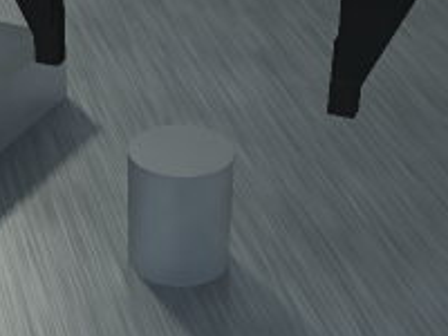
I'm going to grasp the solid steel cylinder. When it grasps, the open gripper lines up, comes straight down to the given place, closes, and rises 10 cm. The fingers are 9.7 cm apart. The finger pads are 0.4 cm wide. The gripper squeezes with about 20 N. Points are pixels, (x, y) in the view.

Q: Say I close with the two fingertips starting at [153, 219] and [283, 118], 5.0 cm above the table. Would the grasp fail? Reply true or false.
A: true
